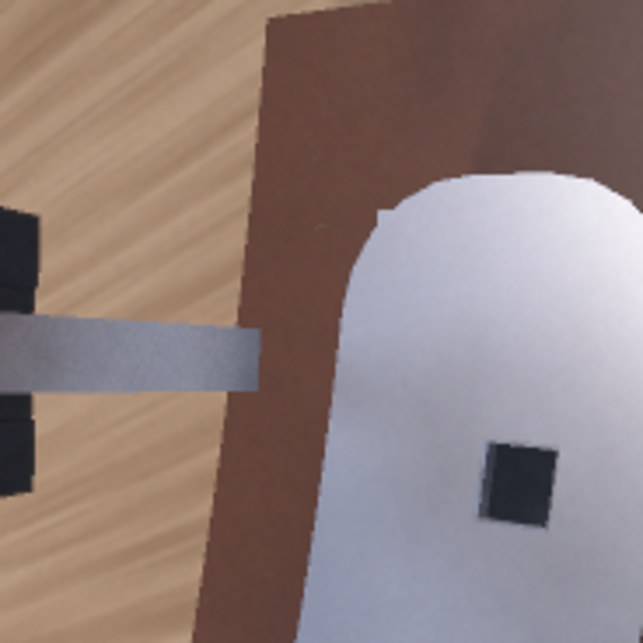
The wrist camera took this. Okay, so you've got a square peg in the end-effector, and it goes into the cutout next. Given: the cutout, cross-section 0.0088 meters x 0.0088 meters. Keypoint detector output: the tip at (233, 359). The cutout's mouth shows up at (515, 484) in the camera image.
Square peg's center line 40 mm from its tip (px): (7, 353)
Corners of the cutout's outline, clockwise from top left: (486, 441), (556, 449), (545, 528), (476, 517)
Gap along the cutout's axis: 7 mm
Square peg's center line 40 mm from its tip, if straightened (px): (2, 310)
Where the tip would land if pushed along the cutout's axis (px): (265, 366)
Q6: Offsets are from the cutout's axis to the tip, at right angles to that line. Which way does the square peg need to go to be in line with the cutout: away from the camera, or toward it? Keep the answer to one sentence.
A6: It needs to go toward the camera.
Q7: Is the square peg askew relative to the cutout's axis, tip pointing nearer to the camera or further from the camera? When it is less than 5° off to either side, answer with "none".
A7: none
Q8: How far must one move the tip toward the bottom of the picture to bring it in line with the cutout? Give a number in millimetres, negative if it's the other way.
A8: 9
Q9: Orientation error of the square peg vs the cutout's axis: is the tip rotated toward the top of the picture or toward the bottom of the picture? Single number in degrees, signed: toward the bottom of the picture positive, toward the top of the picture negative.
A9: -6
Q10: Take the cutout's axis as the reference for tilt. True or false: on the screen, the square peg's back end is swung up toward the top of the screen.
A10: False
